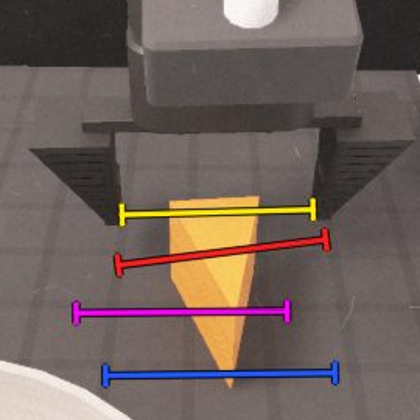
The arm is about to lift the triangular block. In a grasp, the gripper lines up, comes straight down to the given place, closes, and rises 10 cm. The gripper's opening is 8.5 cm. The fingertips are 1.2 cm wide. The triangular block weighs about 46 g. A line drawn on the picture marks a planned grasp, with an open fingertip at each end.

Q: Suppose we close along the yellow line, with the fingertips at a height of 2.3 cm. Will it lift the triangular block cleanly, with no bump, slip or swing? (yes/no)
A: no
